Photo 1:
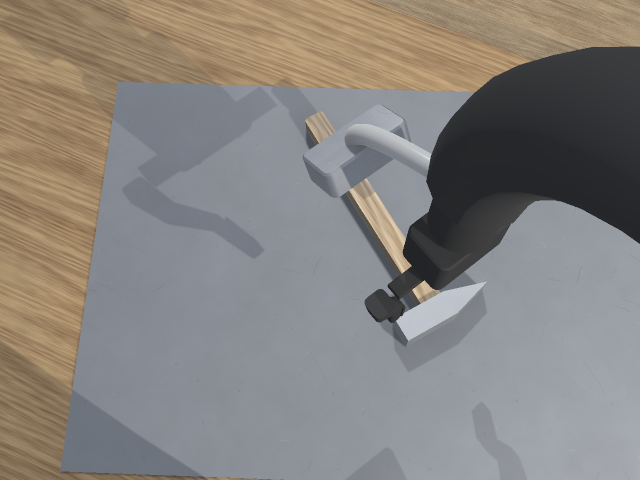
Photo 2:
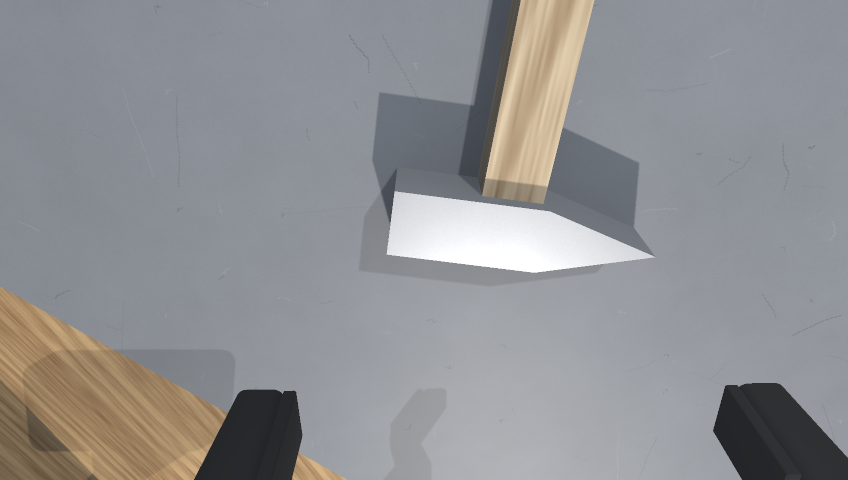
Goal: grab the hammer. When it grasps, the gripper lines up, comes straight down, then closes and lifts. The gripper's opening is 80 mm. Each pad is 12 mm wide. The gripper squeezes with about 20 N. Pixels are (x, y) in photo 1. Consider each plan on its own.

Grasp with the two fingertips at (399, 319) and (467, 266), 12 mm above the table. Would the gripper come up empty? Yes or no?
Yes

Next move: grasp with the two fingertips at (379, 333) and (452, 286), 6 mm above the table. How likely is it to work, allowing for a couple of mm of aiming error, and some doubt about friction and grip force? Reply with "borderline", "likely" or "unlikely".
likely

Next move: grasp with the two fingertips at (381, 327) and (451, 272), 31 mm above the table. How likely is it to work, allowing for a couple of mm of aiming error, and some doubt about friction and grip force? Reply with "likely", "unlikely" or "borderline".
unlikely

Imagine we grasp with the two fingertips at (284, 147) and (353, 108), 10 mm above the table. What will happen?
It swings in the fingers, since they grip too far from its center of mass.

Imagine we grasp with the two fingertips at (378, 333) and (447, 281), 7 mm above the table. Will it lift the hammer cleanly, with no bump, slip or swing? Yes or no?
Yes

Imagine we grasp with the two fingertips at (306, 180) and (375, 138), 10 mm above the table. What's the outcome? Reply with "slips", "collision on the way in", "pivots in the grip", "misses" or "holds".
pivots in the grip
